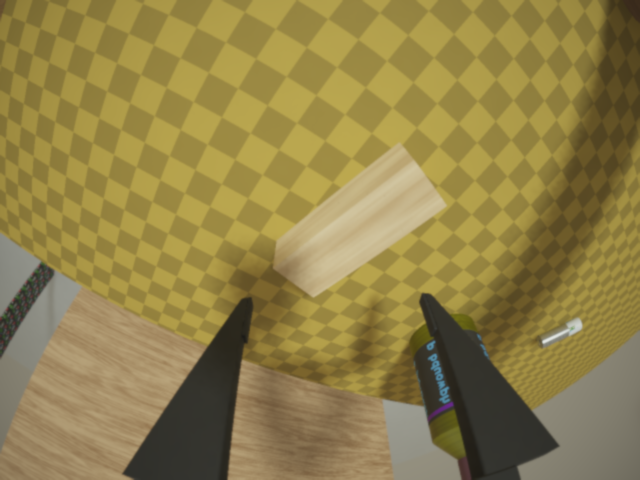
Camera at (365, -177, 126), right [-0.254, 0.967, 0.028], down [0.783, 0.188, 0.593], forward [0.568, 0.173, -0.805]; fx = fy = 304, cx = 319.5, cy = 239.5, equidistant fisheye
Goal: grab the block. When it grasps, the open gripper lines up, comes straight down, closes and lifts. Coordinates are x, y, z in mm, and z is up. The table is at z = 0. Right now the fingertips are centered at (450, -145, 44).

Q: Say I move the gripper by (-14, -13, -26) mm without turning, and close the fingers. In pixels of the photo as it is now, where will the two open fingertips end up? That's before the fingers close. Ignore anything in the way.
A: (236, 231) and (393, 229)

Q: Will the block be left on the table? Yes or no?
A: Yes

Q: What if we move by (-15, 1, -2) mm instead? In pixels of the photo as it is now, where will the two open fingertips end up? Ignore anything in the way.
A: (259, 272) and (437, 268)
